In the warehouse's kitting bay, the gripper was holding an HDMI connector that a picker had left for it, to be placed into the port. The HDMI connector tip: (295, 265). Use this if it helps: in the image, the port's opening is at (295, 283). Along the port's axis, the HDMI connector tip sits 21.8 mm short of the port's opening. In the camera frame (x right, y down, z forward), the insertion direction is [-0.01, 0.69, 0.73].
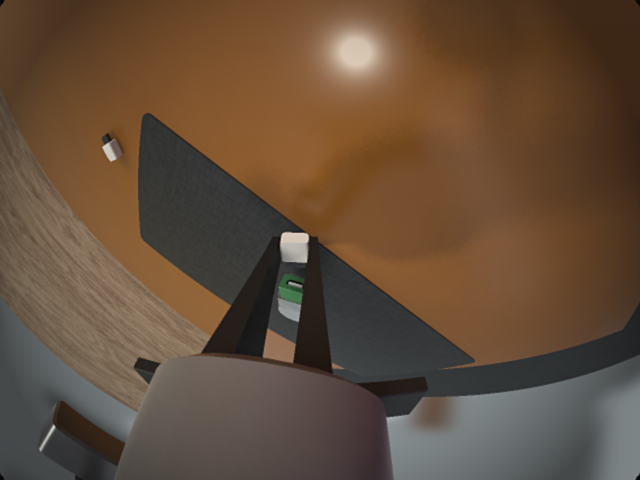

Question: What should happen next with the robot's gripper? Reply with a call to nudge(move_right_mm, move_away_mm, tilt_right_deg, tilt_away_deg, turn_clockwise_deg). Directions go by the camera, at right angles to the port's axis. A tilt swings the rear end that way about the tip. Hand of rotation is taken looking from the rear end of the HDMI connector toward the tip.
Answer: nudge(-2.0, -1.0, -3, -3, 17)
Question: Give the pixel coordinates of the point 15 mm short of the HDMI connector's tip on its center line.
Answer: (295, 250)
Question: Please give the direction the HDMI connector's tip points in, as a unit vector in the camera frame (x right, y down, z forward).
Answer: [-0.05, 0.73, 0.69]
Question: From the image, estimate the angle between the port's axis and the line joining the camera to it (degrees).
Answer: 33.5
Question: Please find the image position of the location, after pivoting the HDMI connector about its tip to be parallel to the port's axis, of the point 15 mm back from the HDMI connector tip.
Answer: (294, 251)
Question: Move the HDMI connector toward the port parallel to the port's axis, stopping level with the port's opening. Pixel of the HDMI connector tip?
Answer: (297, 282)
